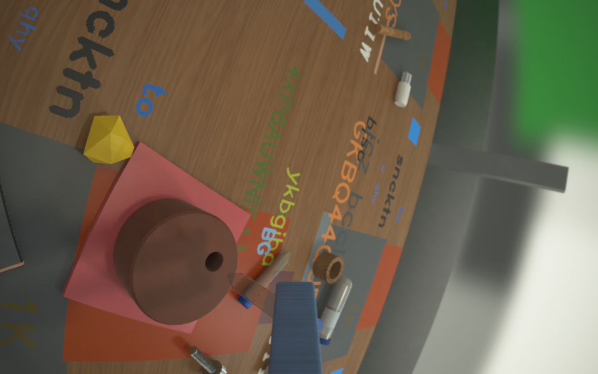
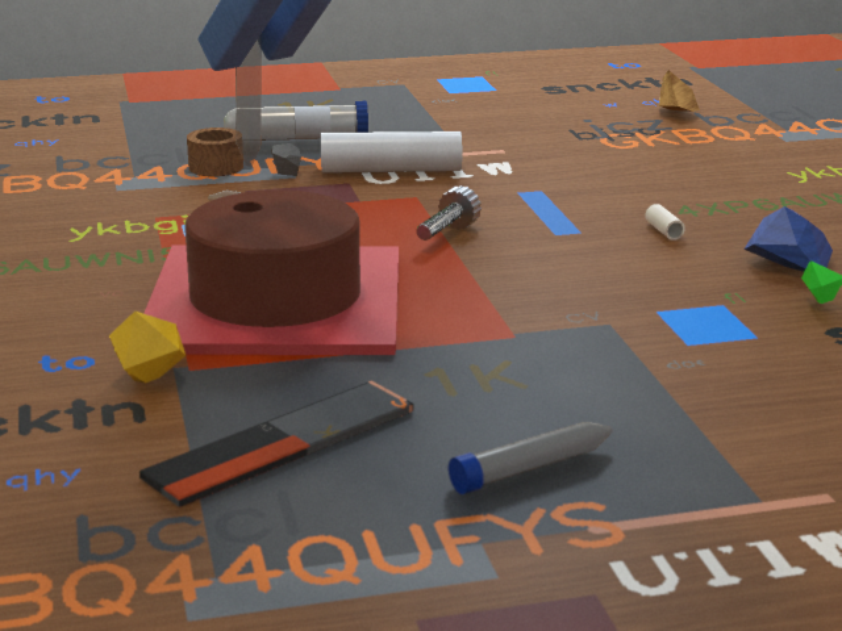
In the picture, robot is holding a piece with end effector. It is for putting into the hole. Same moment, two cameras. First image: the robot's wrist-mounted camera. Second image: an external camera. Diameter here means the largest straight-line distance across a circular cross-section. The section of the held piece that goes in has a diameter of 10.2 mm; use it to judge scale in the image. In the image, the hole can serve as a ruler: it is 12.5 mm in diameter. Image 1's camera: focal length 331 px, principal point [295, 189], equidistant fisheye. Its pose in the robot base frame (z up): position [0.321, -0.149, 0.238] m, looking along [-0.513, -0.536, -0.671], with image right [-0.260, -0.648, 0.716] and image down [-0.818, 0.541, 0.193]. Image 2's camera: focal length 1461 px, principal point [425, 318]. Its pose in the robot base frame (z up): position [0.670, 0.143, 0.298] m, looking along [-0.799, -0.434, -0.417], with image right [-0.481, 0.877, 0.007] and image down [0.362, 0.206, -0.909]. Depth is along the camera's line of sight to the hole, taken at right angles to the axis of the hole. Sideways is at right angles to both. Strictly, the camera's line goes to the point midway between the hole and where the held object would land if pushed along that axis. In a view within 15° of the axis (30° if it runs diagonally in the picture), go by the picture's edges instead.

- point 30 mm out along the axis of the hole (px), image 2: [244, 137]
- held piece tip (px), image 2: [249, 165]
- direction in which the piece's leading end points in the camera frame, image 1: [-0.71, -0.23, 0.67]
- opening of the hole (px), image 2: [248, 206]
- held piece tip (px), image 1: [229, 275]
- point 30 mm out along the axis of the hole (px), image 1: [245, 281]
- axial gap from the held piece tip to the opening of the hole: 19 mm
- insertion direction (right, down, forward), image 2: [-0.01, 0.91, 0.42]

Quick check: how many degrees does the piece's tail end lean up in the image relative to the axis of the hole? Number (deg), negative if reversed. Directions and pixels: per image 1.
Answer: -2

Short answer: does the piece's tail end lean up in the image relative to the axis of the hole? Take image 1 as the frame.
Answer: no
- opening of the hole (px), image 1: [214, 261]
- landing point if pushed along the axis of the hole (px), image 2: [251, 208]
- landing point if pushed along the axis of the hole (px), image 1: [210, 262]

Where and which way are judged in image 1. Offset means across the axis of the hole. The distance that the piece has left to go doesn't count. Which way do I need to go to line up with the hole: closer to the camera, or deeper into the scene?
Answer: Deeper into the scene.

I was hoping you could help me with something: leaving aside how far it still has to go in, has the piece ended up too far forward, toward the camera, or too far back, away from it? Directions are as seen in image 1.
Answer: forward
